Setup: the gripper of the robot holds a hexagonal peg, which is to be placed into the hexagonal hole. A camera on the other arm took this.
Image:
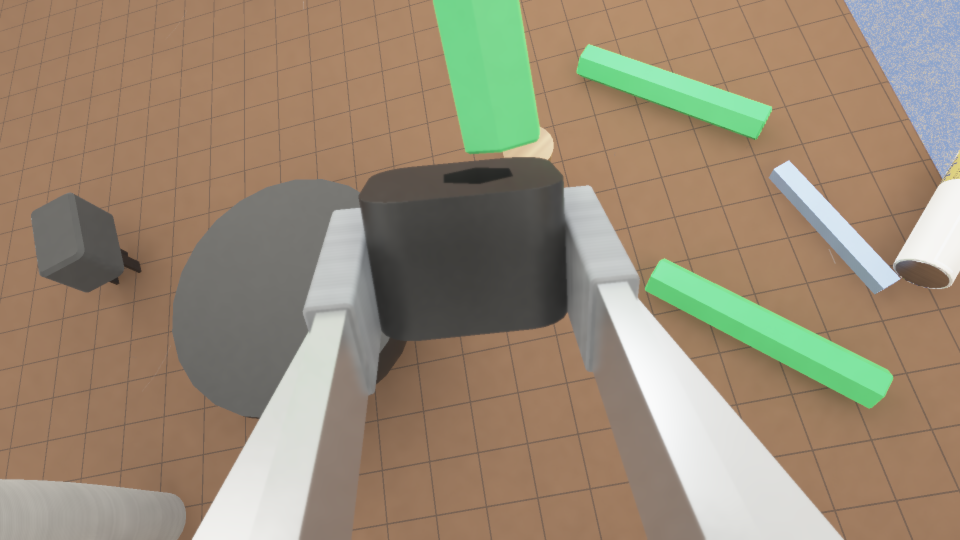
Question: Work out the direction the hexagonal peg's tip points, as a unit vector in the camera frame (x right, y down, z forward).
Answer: [0.20, 0.91, 0.37]

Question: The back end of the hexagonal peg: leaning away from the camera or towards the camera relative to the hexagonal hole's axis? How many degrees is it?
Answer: 0.5 degrees towards

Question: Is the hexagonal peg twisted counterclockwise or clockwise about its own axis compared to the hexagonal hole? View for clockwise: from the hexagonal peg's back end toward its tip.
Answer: clockwise

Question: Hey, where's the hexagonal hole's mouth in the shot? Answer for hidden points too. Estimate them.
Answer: [477, 175]

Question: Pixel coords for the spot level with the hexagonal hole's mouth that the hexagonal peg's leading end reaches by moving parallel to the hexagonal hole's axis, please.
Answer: [506, 180]

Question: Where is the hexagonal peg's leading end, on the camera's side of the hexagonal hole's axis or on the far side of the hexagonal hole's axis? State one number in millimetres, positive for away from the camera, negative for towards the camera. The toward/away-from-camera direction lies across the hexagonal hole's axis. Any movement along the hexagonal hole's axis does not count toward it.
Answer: -7.3

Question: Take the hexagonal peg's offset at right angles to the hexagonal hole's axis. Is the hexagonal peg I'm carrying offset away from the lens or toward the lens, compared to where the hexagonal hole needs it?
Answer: It's offset toward the lens.

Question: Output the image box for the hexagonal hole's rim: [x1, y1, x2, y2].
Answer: [443, 167, 512, 183]

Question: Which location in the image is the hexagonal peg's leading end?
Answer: [504, 144]

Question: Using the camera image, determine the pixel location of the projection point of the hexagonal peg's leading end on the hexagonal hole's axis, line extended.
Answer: [474, 140]

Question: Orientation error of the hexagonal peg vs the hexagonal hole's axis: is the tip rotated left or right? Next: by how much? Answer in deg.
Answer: 6.8 degrees right
